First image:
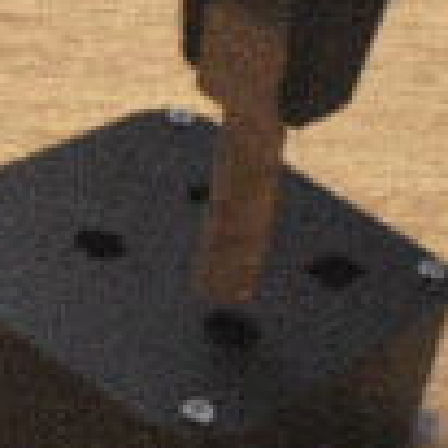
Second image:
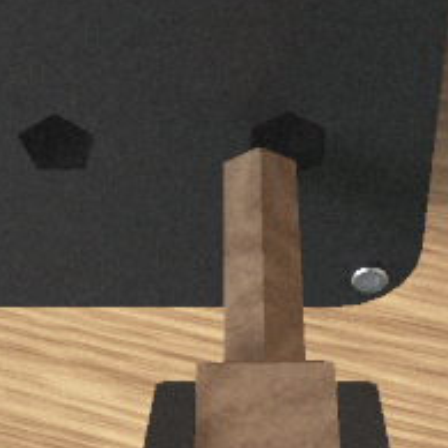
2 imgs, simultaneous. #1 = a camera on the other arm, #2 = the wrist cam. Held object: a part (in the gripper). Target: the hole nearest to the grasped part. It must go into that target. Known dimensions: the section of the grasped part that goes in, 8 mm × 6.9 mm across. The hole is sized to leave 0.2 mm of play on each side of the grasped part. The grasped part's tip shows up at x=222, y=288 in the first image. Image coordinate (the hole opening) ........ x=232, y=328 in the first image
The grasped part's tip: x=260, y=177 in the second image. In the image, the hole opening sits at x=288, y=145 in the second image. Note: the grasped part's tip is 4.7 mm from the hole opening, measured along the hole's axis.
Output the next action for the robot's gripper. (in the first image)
Move the part 0.2 cm right and 0.2 cm to the near side. Then guide it straight in.
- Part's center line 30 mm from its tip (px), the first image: x=264, y=76
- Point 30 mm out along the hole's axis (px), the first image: x=274, y=119
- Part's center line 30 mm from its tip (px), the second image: x=265, y=431
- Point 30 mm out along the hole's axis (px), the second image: x=291, y=382
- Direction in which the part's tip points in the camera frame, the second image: [-0.02, -0.74, 0.68]
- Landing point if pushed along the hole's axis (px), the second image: x=260, y=145
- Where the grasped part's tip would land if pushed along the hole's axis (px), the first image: x=216, y=318
